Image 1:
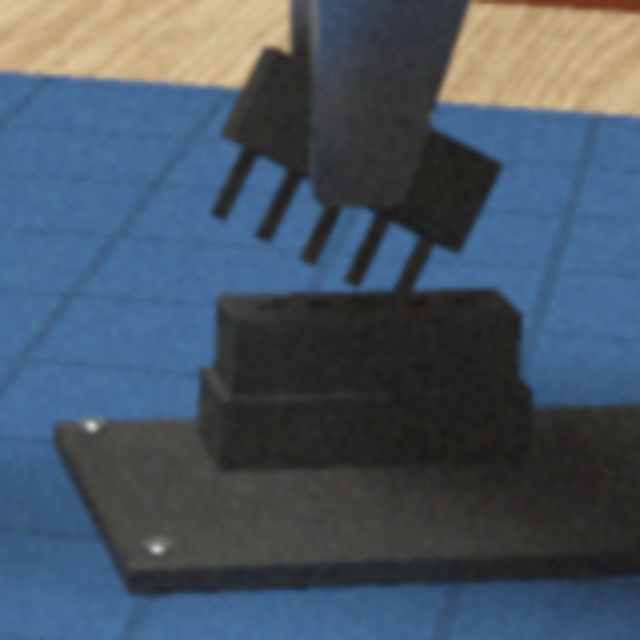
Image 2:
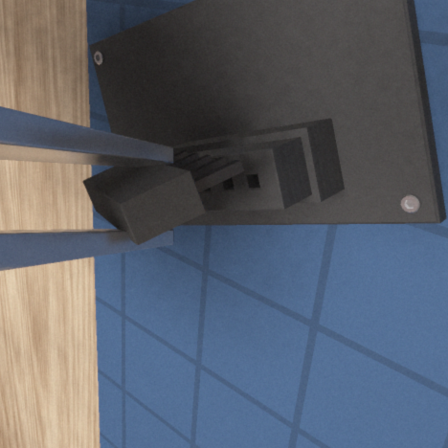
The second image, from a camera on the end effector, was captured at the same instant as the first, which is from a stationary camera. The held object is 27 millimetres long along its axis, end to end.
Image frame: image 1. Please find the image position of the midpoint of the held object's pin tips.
(306, 262)
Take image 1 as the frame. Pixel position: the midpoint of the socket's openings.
(369, 302)
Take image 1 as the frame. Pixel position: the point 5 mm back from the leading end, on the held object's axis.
(320, 234)
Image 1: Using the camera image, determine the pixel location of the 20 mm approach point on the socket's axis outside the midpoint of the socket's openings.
(376, 180)
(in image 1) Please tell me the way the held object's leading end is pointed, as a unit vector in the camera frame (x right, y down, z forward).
[-0.44, 0.89, 0.08]
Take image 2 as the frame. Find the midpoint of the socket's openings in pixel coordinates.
(203, 185)
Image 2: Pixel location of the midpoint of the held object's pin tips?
(210, 159)
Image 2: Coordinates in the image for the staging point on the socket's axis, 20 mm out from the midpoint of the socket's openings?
(149, 208)
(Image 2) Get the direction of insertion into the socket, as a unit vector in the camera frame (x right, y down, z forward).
[0.72, -0.31, 0.62]
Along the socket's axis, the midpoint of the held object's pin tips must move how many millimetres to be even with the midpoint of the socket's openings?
9.1 mm
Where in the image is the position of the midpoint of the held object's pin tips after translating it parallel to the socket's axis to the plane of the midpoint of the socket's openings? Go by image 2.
(234, 150)
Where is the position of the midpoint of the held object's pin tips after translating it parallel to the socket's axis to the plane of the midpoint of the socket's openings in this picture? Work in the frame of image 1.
(303, 319)
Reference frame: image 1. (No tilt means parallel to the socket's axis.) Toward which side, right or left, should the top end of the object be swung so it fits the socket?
left
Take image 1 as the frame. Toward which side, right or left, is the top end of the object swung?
right
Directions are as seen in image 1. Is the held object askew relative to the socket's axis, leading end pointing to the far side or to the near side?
Near side
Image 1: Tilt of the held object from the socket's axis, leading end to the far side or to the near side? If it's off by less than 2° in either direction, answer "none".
Near side
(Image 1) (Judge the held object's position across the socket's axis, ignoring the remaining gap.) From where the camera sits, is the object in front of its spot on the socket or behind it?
in front
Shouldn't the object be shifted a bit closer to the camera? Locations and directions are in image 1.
No
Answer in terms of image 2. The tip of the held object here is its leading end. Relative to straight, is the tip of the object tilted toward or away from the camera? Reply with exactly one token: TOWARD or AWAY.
TOWARD
